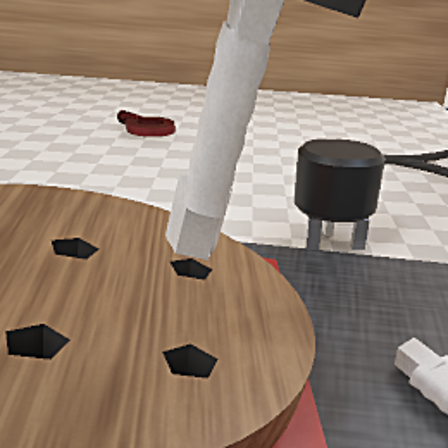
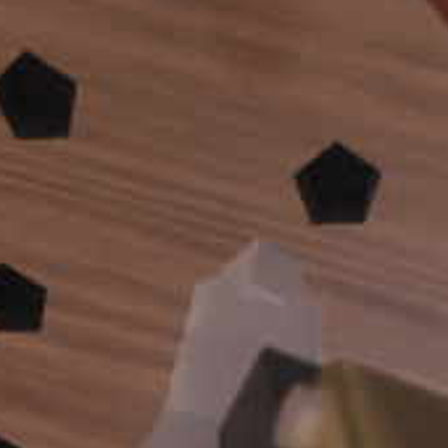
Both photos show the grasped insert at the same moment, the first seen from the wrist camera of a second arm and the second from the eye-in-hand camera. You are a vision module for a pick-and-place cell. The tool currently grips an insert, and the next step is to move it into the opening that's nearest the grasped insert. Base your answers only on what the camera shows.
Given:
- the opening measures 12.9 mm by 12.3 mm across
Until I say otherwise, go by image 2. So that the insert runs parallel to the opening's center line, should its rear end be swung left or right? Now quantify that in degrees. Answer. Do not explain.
0 degrees
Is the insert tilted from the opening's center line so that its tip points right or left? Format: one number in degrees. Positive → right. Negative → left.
0
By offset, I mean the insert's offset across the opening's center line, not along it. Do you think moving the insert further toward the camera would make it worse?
No
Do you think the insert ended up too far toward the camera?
No
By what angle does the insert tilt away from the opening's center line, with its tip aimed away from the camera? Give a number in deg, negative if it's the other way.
3
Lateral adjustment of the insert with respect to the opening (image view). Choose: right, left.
Right
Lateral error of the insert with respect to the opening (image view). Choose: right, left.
Left
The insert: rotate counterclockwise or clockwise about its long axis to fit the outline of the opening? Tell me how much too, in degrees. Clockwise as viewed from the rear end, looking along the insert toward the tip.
Clockwise, 2 degrees
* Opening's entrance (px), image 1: [190, 361]
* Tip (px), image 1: [190, 247]
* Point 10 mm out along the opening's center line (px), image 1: [198, 325]
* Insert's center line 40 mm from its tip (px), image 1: [243, 43]
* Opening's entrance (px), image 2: [337, 187]
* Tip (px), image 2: [263, 278]
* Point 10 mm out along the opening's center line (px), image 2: [334, 218]
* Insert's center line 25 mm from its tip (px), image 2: [248, 370]
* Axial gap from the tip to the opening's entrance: 24.4 mm
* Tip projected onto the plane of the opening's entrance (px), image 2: [277, 199]
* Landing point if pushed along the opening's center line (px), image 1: [173, 338]
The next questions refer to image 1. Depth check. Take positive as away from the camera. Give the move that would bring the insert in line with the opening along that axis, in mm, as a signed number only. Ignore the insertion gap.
-7.4
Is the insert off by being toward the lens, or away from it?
Away from the lens, 7.4 mm.
